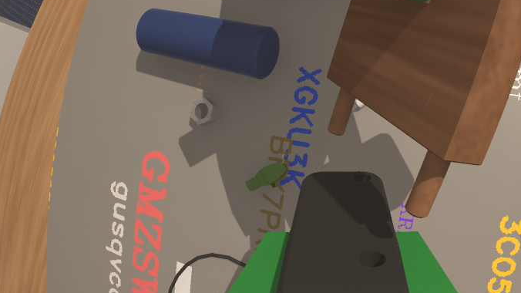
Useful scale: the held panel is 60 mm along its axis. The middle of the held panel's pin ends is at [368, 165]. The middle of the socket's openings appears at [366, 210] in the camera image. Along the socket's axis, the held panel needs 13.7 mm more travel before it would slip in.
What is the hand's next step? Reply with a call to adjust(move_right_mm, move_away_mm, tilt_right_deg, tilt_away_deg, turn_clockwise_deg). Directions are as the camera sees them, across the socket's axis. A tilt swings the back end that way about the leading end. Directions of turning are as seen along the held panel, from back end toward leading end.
adjust(-0.2, 0.3, -18, -2, 24)
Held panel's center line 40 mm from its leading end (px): [418, 21]
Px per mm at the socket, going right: 3.6
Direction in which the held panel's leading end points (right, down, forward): [-0.30, 0.93, 0.22]
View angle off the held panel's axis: 70.9°
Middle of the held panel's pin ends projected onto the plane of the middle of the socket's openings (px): [367, 211]
